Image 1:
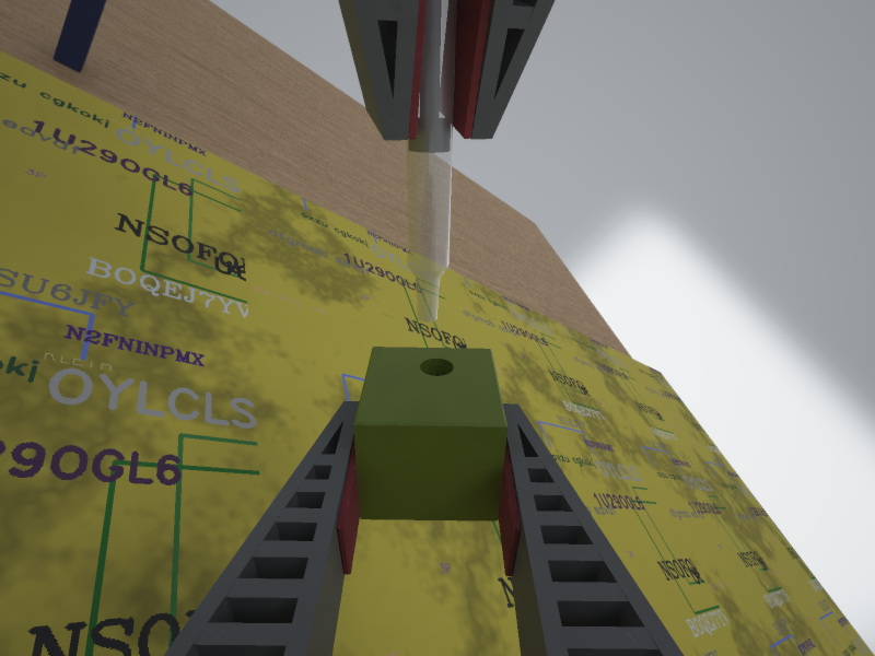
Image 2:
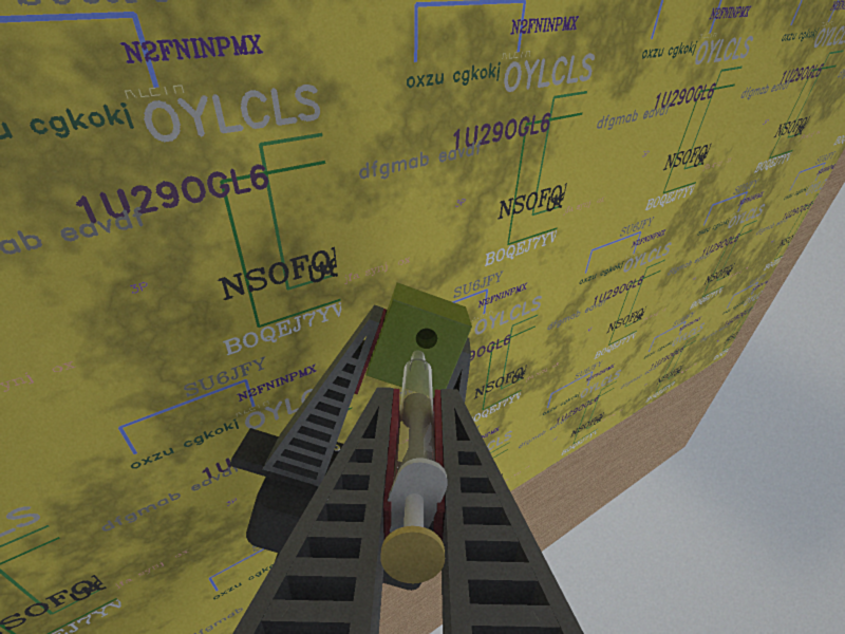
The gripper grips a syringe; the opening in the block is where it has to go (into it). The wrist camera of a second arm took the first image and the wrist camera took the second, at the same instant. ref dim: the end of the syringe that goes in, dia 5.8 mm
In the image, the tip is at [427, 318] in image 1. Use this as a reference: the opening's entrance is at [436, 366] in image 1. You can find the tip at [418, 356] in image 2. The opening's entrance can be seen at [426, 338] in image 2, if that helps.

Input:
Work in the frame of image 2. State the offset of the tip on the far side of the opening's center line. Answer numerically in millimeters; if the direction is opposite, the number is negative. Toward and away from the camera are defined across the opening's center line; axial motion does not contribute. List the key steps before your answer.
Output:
Image 2: tip at [418, 356], opening at [426, 338]
Image 1: tip at [427, 318], opening at [436, 366]
Let g be the gap along the axis, d the offset away from image 2's camera, and s the offset to the right in image 2
s ≈ -3.3 mm
In image 2 it looks 6.5 mm out along the axis: 0.34 g + 0.94 d + 0.02 s = 6.5
In image 1 it looks 11.7 mm out along the axis: 0.86 g - 0.48 d + 0.18 s = 11.7
Solving: g = 15.1 mm, d = 1.5 mm
So: 1.5
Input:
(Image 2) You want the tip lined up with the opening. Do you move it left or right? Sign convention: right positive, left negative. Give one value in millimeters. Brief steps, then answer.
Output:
Tip at [418, 356], opening at [426, 338]
Gap along the axis ≈ 15.1 mm
Pushed straight in, it lands at [418, 341]
Its miss has a component of 8.1 px left
Scale that way ≈ 2.5 px/mm
Offset = 8.1 / 2.5 = 3.2 mm
So: 3.2
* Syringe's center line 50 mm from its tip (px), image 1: [429, 86]
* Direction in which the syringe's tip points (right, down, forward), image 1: [-0.02, 0.89, 0.45]
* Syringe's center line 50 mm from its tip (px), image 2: [416, 427]
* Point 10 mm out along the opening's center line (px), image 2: [426, 347]
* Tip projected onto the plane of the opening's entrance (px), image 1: [426, 371]
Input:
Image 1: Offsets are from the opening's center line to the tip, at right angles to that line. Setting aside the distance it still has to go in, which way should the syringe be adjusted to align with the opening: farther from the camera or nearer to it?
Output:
Farther
